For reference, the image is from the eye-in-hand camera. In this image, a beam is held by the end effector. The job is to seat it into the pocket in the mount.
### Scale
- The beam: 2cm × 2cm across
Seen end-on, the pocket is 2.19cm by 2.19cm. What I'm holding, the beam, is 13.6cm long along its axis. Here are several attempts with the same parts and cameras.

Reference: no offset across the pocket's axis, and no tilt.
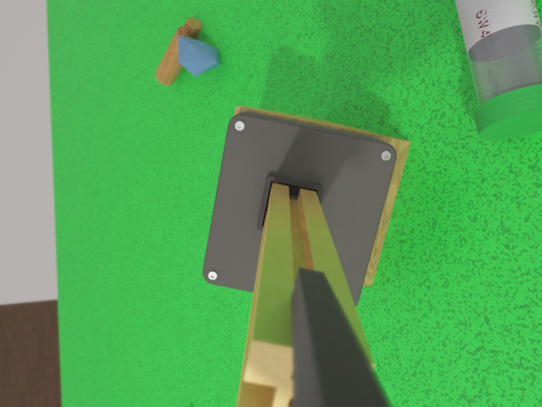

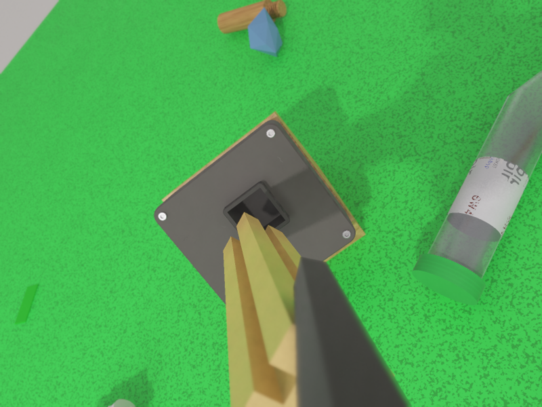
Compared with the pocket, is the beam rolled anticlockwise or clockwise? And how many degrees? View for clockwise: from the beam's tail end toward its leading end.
23° anticlockwise
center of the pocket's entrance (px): x=256, y=216

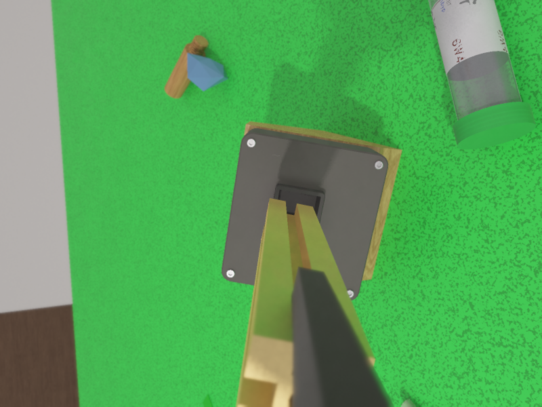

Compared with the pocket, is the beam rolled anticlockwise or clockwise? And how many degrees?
2° clockwise
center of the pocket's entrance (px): x=296, y=213

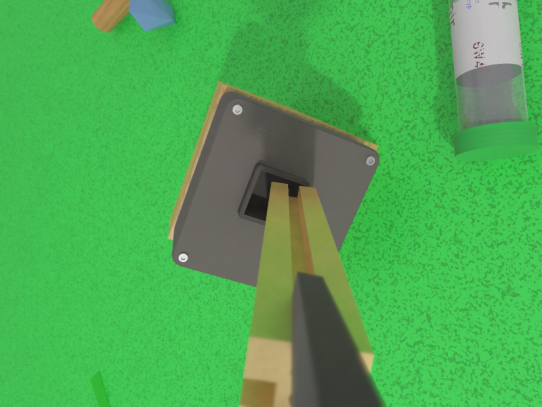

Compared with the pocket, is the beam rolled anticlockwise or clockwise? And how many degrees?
13° anticlockwise
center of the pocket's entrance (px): x=274, y=199

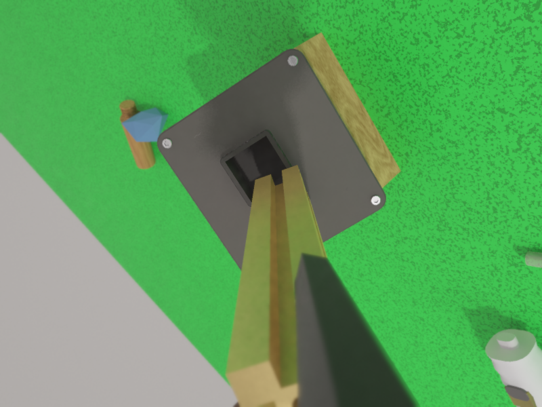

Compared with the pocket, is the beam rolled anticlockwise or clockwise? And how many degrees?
12° clockwise
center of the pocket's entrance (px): x=258, y=169

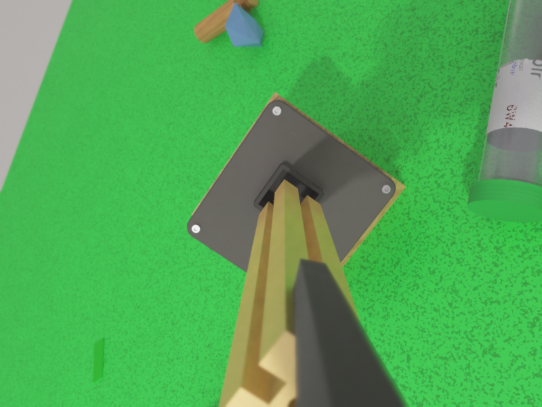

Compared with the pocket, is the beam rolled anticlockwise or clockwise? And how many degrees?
0°
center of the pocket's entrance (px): x=288, y=199

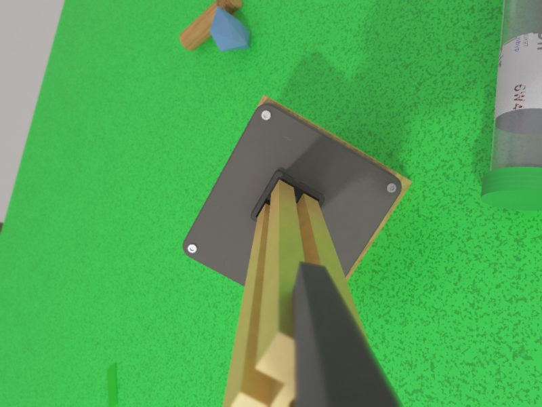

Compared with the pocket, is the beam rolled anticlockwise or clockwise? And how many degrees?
0°
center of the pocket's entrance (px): x=287, y=208
